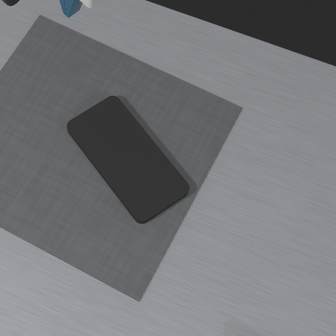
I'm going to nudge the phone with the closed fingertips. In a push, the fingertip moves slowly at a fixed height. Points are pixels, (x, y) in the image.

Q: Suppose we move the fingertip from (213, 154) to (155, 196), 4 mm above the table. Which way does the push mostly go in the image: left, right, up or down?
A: left

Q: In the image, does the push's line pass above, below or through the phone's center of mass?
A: Below it

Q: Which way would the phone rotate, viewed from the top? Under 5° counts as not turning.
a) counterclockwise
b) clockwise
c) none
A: b
